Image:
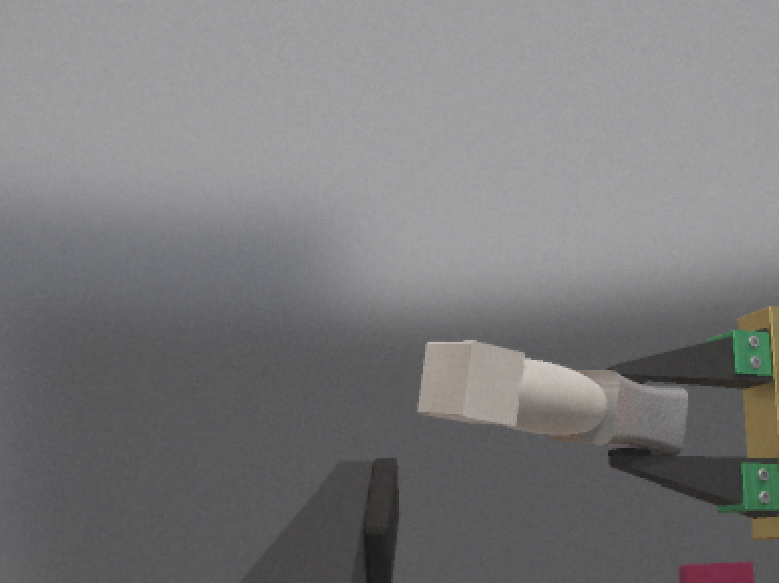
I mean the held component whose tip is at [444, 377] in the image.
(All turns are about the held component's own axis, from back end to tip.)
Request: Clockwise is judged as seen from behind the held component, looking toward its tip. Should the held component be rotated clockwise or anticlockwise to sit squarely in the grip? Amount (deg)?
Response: Clockwise, 10 degrees
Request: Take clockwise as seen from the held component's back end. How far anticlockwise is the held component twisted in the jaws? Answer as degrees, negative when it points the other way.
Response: 10
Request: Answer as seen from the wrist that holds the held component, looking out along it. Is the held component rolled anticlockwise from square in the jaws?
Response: Yes
